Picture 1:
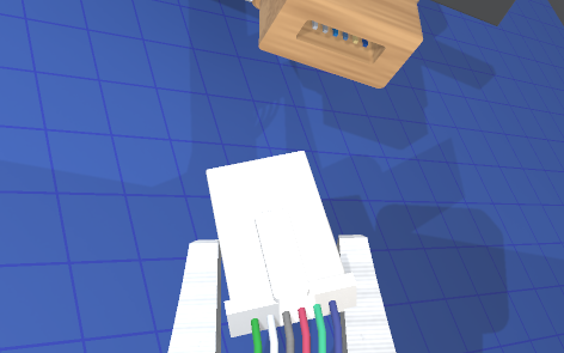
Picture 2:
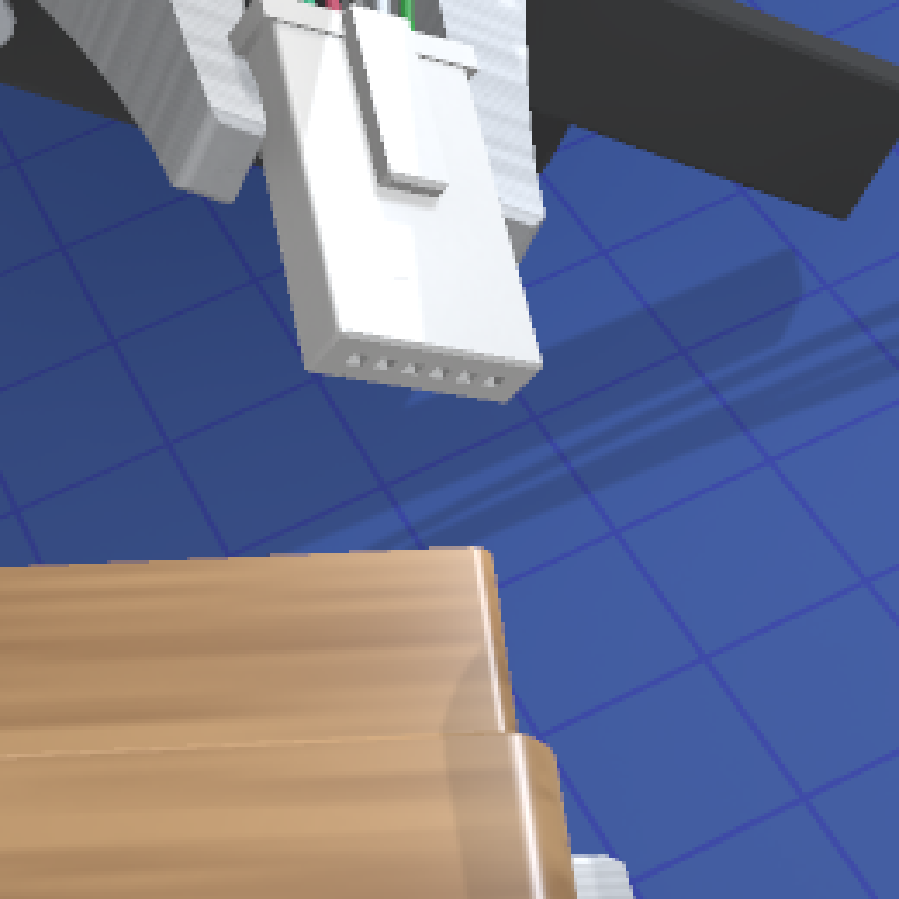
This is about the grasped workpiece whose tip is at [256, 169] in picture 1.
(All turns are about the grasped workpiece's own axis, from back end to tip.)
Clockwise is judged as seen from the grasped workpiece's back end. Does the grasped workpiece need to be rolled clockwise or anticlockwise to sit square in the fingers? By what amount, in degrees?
3° clockwise

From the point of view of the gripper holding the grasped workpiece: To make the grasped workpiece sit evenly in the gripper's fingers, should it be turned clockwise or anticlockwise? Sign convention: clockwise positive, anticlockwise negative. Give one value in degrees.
3

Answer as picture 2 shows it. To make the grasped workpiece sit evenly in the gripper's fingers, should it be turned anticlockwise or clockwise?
Anticlockwise

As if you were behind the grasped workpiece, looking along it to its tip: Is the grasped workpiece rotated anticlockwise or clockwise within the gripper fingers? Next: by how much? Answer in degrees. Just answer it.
3° anticlockwise
